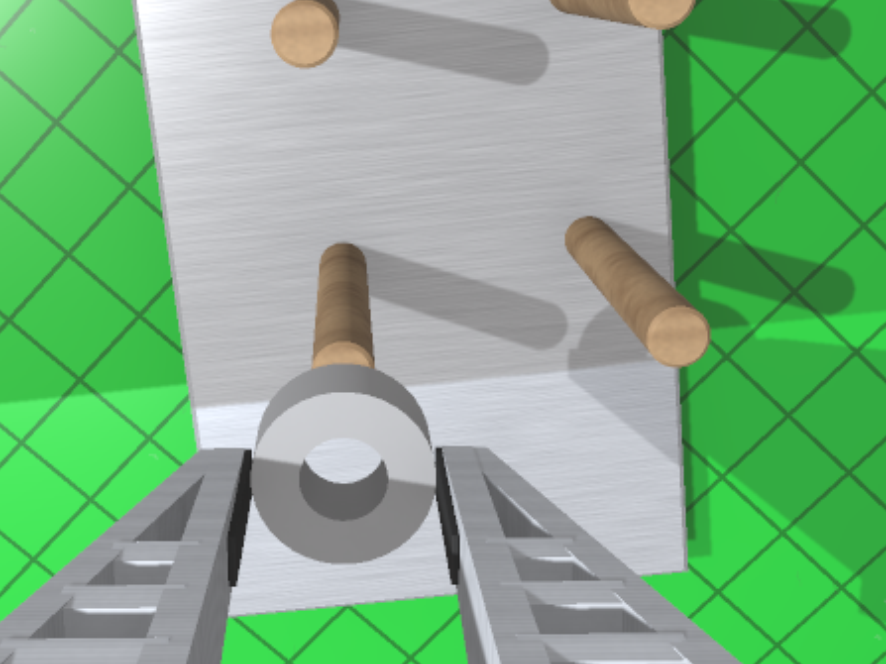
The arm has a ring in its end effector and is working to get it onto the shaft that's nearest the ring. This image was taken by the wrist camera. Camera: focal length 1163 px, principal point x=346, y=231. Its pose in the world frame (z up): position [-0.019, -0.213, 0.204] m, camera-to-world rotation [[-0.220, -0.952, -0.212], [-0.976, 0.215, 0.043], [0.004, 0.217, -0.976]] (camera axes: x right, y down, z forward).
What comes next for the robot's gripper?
It's lined up and straight, so guide it straight on.
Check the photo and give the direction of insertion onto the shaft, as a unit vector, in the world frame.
[0.00, 0.00, -1.00]
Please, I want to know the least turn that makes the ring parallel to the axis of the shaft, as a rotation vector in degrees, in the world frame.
[0, 0, 0]
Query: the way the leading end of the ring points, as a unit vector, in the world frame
[0.01, 0.00, -1.00]
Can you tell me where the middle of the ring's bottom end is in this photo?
x=343, y=444
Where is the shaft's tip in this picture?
x=343, y=373
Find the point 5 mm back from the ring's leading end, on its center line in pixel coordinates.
x=343, y=464
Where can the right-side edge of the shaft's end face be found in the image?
x=370, y=373
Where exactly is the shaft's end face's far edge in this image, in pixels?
x=343, y=399
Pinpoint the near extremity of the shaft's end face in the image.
x=343, y=347
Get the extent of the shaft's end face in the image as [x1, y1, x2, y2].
[315, 347, 370, 399]
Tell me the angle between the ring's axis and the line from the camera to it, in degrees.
23.2°
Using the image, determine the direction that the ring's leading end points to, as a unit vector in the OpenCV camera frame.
[0.00, -0.22, 0.98]
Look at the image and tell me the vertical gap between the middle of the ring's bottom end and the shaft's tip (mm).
22 mm
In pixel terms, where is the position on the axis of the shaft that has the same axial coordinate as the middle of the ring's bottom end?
x=343, y=444
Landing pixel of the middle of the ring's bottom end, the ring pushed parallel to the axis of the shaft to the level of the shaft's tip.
x=343, y=373
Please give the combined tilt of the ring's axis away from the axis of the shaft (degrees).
0.3°
